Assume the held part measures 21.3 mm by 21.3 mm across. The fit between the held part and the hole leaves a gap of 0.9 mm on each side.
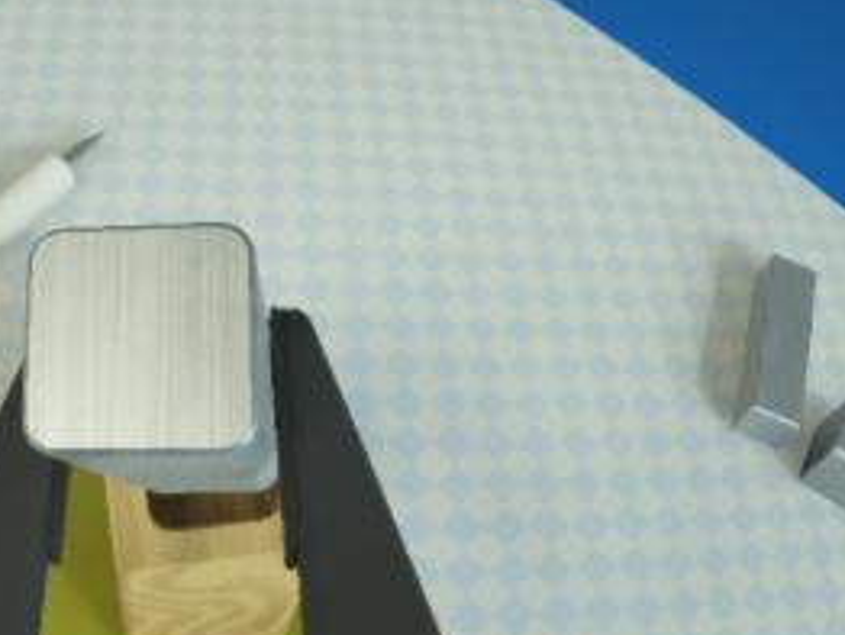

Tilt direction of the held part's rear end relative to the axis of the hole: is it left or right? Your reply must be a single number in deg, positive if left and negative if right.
+6
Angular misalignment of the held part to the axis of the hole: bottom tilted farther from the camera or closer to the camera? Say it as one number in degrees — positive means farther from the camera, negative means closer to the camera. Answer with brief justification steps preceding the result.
Bottom at (207,422)
50 mm back along its center line: (163,368)
If it were straight, that would be at (225,222)
The difference has a component of 134.1 px closer to the camera
At about 7.75 px/mm, that's 134.1 / 7.75 = 17.3 mm
Its rear end leans asin(17.3 / 50) = 20° that way, so its bottom points farther from the camera
So: +20
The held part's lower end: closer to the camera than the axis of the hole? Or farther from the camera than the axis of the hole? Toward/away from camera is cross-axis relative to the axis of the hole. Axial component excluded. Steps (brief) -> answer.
Bottom at (207,422), hole at (208,461)
Gap along the axis ≈ 25.7 mm
Pushed straight in, it lands at (201,487)
Its miss has a component of 26.5 px closer to the camera
Scale that way ≈ 5.22 px/mm
Offset = 26.5 / 5.22 = 5.1 mm
So: Closer
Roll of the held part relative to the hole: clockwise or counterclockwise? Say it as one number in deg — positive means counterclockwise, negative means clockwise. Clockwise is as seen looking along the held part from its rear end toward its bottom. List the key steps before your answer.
Across its bottom, its midline runs from (142,423) to (273,421)
Matched to the hole, that would run from (143,433) to (272,411)
So it's rolled about 9° clockwise
So: -9
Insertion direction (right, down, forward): [-0.02, 0.58, 0.82]
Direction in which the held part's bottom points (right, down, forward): [0.12, 0.27, 0.96]
